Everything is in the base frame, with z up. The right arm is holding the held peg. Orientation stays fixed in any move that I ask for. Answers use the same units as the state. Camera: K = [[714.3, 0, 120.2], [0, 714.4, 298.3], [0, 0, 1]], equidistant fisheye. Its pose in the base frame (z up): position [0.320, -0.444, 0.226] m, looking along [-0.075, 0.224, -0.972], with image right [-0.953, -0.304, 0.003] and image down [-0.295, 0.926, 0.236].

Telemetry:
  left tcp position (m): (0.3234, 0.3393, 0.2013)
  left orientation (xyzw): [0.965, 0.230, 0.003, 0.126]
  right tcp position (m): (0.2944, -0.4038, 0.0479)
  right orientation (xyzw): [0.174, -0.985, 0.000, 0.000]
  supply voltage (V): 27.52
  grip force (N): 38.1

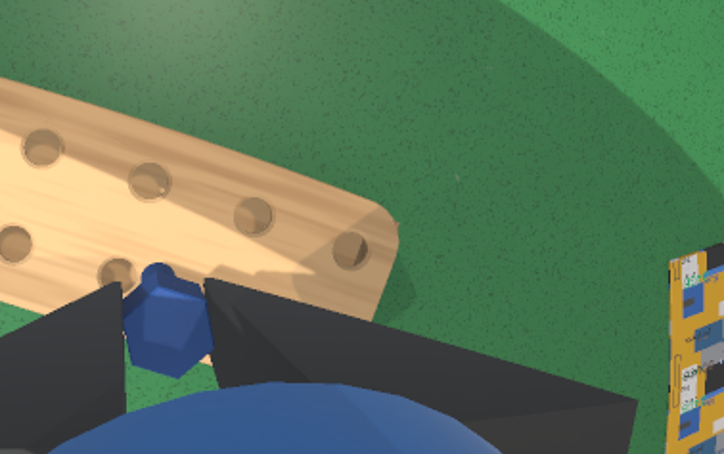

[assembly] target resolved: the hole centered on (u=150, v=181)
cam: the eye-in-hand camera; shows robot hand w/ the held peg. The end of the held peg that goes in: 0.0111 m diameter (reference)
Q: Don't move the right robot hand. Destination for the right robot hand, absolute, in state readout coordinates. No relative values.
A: (0.2944, -0.4038, 0.0479)
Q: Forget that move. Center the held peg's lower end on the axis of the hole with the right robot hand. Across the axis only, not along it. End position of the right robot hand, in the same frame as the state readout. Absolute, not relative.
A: (0.3059, -0.4316, 0.0479)
